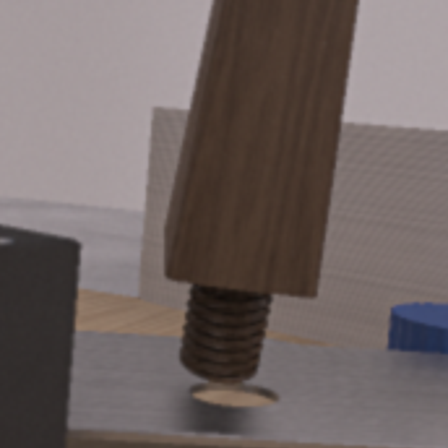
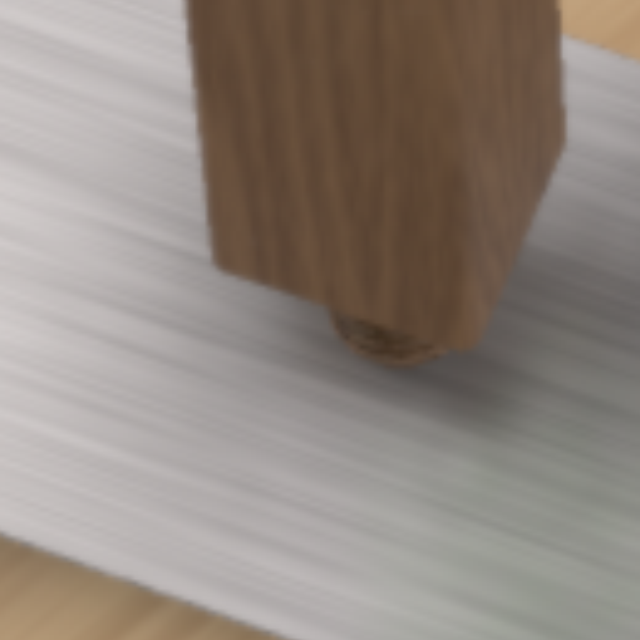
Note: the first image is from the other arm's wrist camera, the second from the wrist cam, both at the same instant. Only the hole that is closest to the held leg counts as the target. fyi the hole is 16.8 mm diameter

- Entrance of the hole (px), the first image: (234, 393)
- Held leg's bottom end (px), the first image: (218, 364)
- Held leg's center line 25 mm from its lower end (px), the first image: (239, 243)
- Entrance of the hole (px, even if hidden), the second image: (415, 220)
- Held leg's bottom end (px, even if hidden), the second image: (401, 303)
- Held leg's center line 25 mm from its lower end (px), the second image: (391, 178)
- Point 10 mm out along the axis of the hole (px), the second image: (409, 193)
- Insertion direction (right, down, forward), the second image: [-0.03, 0.22, 0.98]
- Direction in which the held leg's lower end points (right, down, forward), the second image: [-0.06, 0.46, 0.88]
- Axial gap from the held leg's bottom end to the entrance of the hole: 3 mm
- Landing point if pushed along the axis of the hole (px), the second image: (403, 310)
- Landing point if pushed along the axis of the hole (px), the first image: (217, 379)
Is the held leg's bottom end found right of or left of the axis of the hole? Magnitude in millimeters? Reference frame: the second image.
4 mm left
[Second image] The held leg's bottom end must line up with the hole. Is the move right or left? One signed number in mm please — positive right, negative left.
4
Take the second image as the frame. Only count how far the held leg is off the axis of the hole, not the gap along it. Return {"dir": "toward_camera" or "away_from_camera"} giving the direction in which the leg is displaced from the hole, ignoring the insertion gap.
{"dir": "toward_camera"}
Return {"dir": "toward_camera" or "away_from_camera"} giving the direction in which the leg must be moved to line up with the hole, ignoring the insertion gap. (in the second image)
{"dir": "away_from_camera"}
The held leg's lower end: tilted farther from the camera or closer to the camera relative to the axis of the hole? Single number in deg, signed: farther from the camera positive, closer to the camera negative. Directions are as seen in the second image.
-14
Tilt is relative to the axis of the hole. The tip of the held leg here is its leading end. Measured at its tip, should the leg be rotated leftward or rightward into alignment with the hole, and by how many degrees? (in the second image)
Rightward, 6°
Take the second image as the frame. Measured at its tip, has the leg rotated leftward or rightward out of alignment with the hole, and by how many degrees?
Leftward, 6°
